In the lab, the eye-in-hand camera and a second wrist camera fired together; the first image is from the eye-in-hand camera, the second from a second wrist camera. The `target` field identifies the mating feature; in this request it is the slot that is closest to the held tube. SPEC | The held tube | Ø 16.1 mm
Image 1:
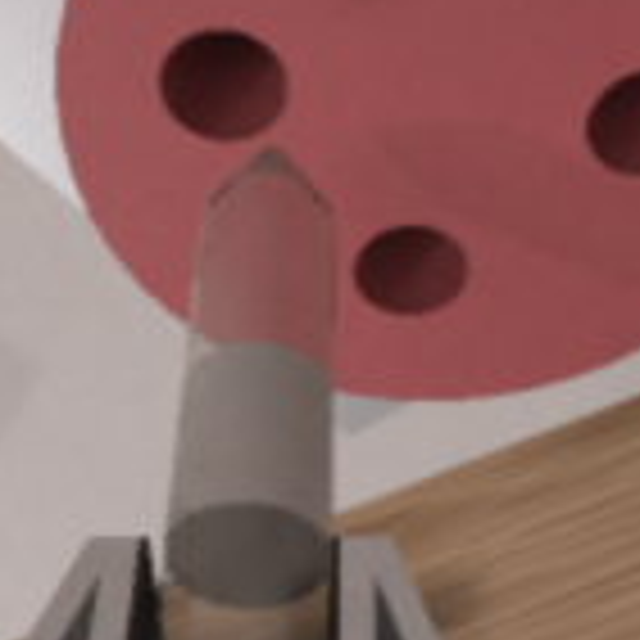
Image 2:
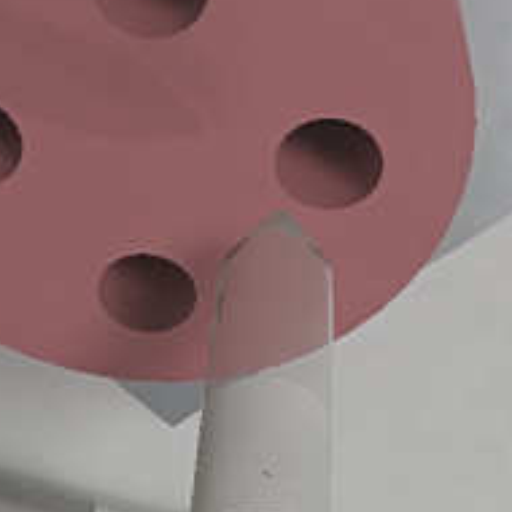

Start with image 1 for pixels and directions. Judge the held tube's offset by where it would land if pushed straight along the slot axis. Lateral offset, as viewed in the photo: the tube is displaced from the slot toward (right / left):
Right
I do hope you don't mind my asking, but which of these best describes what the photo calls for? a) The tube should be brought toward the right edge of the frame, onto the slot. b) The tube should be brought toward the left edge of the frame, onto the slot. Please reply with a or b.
b
